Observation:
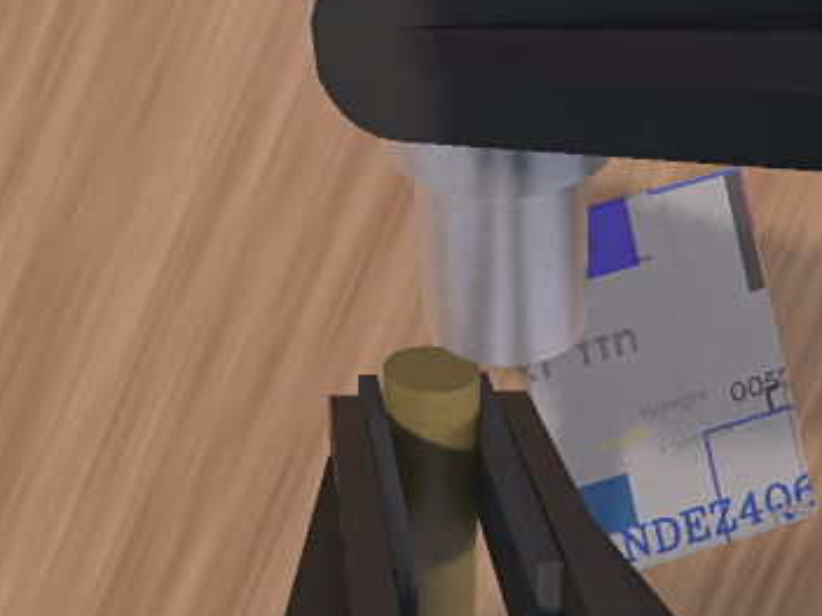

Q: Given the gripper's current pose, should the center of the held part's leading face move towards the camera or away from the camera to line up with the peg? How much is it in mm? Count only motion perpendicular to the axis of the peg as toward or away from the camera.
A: Away, 7 mm

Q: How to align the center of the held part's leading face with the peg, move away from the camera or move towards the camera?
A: Away

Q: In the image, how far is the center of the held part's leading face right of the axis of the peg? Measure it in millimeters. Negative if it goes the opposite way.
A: 7

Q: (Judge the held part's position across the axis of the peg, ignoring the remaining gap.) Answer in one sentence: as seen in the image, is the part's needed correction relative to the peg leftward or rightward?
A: Its needed correction is leftward.

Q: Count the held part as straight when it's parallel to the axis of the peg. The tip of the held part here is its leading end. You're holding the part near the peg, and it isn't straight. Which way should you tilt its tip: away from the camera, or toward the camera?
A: toward

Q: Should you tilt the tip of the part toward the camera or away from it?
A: toward

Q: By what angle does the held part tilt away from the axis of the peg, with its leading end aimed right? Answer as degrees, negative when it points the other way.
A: 2.9
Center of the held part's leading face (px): (503, 314)
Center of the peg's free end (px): (431, 368)
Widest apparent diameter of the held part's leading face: 162 px
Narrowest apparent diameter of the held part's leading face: 101 px
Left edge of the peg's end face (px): (383, 365)
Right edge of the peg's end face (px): (480, 371)
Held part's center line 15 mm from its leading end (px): (499, 186)
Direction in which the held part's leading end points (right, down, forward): [0.15, 0.86, 0.49]
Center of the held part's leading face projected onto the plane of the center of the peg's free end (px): (501, 404)
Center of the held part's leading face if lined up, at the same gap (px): (431, 283)
